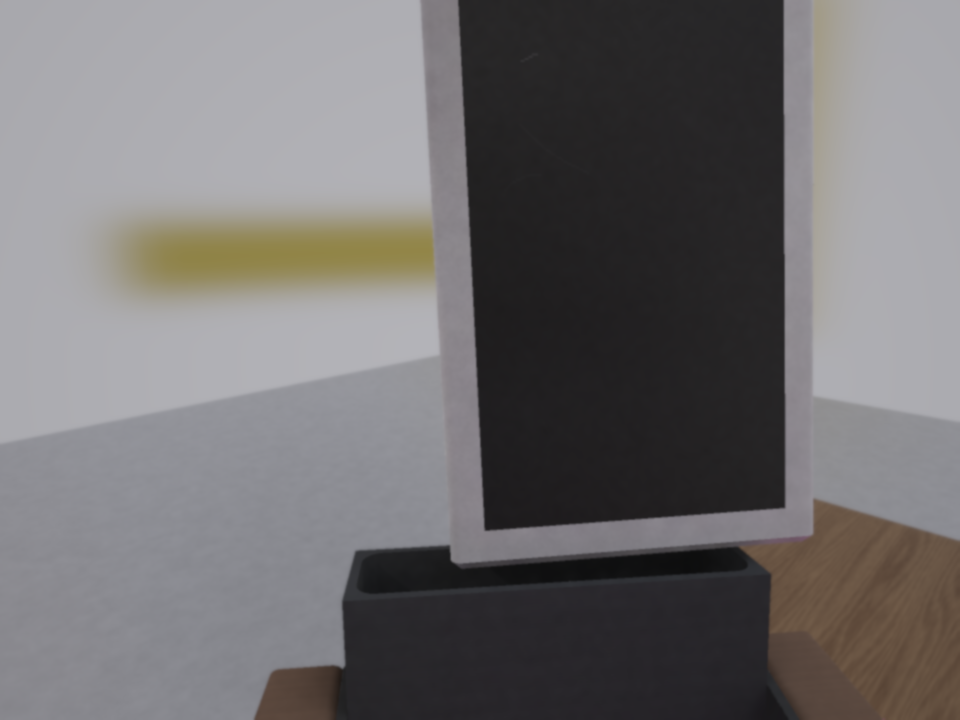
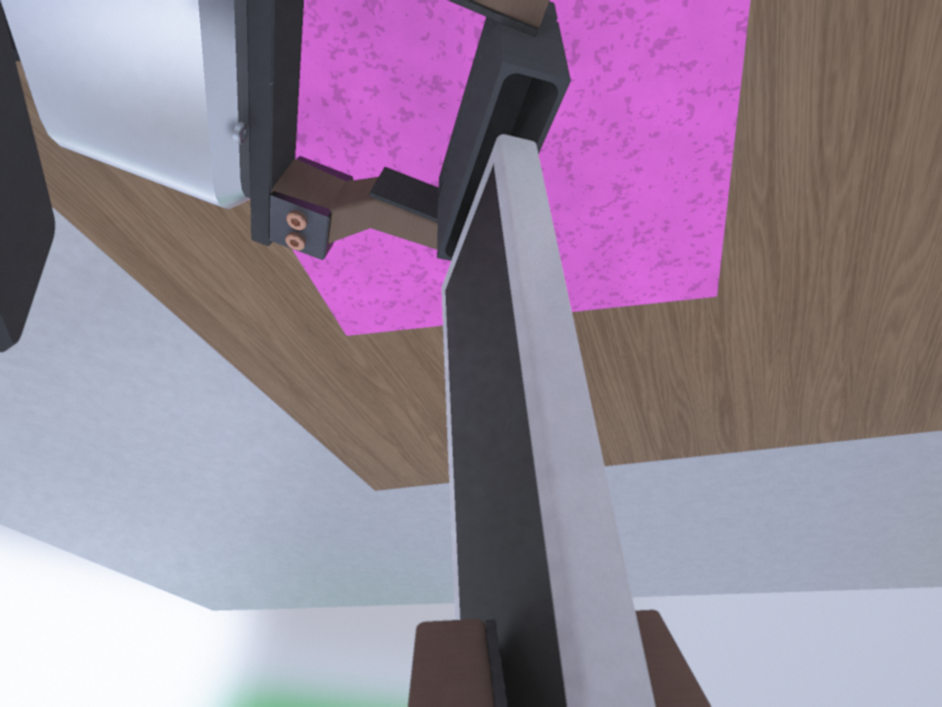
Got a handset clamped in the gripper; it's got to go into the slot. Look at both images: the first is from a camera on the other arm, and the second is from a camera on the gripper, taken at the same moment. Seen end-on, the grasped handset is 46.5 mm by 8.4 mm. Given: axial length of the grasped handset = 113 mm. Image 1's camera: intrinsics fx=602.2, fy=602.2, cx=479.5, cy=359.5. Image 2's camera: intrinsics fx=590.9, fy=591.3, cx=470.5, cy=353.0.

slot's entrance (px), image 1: [551, 561]
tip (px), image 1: [627, 545]
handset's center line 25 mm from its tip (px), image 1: [622, 355]
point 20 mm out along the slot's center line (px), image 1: [550, 409]
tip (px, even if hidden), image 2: [483, 222]
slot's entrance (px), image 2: [494, 182]
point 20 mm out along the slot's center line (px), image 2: [498, 247]
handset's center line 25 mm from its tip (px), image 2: [491, 303]
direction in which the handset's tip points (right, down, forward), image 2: [-0.06, -0.80, 0.59]
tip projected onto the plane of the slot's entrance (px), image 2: [482, 218]
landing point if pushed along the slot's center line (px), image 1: [627, 555]

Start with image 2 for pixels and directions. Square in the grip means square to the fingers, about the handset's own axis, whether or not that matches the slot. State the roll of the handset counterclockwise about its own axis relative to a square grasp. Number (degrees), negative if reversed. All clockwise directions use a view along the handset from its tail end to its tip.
-13.8

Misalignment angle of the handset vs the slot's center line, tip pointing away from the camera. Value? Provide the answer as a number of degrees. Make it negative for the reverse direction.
+0.7

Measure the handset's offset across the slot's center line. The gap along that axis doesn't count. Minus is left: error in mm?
-3.0 mm

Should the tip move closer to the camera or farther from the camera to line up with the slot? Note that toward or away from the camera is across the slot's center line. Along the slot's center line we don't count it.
closer

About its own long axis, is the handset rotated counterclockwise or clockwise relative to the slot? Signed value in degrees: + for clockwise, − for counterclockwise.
+0.7

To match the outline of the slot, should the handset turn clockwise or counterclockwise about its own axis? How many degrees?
0.7° counterclockwise
